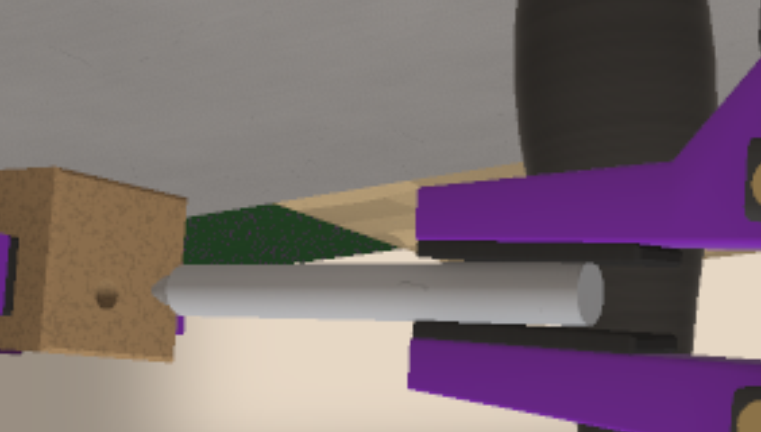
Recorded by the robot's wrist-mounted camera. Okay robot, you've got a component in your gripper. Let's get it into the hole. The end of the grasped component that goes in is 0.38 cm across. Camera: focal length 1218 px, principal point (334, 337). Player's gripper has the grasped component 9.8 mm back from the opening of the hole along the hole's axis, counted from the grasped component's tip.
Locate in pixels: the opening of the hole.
(106, 294)

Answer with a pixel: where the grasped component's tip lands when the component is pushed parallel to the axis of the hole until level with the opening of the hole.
(103, 288)

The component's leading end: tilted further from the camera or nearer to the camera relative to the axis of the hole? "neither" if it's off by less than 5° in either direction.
neither

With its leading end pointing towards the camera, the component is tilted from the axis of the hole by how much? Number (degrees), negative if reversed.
2

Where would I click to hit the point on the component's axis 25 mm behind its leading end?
(313, 291)

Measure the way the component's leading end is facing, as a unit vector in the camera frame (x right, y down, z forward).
[-0.81, -0.03, 0.58]

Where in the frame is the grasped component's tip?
(155, 290)

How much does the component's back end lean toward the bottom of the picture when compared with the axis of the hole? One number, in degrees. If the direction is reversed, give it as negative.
-1
